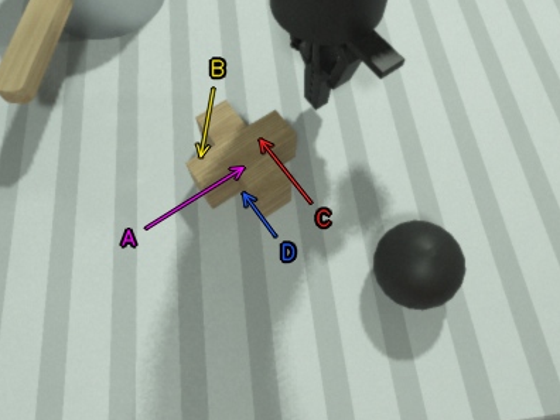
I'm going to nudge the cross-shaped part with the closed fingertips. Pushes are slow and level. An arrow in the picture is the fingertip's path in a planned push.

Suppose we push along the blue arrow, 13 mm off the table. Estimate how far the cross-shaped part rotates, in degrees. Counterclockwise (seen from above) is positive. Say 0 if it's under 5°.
-9
